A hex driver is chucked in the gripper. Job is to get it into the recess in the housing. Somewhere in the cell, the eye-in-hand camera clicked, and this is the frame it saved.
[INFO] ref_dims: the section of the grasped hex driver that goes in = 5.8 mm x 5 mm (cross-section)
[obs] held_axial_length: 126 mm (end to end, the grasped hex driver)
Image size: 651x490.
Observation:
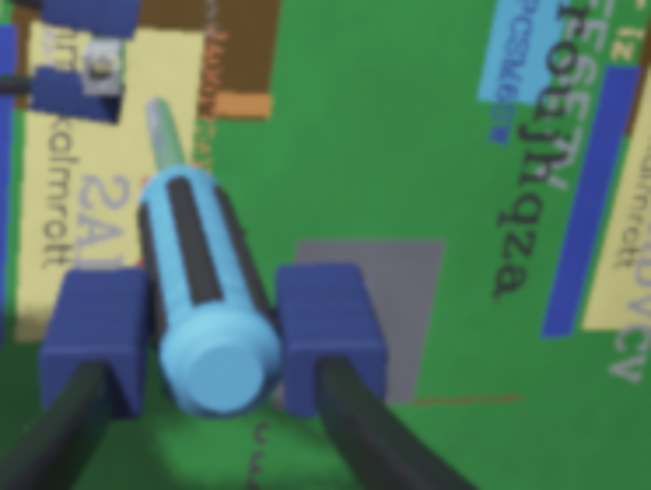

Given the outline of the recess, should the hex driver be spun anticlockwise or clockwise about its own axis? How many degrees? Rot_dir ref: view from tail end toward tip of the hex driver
Can't tell exactly from this view: somewhere between 24° clockwise and 10° anticlockwise. I'd look again from closer, or from another side.
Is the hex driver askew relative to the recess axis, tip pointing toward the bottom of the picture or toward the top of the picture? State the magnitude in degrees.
0°
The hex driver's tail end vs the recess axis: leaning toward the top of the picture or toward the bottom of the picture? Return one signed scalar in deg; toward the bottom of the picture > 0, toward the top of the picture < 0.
0
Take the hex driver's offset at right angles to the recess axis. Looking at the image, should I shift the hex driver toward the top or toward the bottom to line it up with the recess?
Shift it toward the top of the image.
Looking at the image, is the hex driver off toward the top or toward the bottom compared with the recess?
It's off toward the bottom of the image.
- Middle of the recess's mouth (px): (100,74)
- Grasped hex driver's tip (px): (157,108)
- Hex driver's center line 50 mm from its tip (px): (174,177)
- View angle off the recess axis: 14°
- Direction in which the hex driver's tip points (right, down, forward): [-0.11, -0.40, 0.91]
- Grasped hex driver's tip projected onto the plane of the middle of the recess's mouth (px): (160,84)
